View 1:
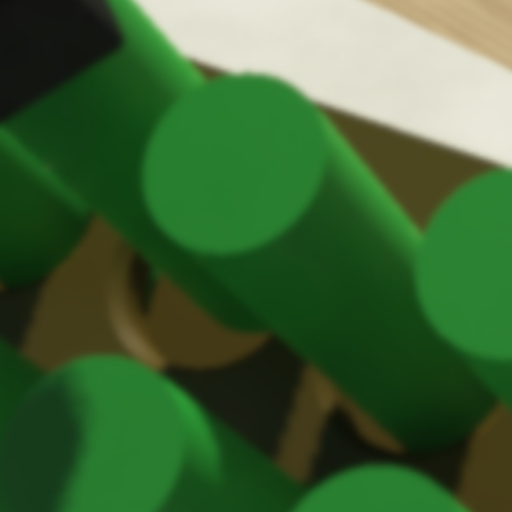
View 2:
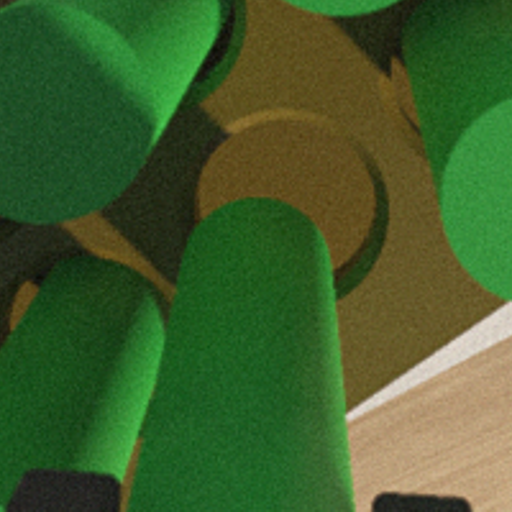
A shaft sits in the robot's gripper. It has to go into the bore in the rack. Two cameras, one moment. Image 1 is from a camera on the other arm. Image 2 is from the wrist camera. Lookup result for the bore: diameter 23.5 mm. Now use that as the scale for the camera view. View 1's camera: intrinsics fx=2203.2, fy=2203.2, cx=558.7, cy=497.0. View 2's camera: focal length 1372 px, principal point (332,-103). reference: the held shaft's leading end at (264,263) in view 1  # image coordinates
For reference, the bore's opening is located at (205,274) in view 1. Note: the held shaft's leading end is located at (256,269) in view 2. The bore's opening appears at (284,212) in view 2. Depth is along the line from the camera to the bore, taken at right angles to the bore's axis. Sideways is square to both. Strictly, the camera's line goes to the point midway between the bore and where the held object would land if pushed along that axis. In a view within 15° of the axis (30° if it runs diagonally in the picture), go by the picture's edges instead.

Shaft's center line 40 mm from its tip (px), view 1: (119,115)
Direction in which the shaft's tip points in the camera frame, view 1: [0.27, 0.30, 0.91]
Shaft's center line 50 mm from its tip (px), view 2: (245,452)
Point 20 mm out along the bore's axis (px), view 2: (276,264)
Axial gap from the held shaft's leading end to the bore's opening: 1 mm
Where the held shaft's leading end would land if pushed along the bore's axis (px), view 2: (256,268)
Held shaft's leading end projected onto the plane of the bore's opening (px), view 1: (265,265)
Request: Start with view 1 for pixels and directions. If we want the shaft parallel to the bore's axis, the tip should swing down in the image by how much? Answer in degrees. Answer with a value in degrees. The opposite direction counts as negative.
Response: -1
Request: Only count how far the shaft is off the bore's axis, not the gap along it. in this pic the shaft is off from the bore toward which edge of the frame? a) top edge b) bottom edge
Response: a
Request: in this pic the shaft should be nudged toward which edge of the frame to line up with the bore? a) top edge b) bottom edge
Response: b
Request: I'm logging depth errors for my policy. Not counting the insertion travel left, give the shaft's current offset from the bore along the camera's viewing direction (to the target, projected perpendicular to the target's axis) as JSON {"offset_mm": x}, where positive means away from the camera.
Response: {"offset_mm": -5}
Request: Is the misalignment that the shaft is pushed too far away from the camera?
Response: No
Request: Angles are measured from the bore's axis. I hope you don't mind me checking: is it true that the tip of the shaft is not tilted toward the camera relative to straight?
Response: No
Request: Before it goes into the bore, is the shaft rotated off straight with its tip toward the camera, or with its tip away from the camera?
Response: It's rotated with its tip toward the camera.
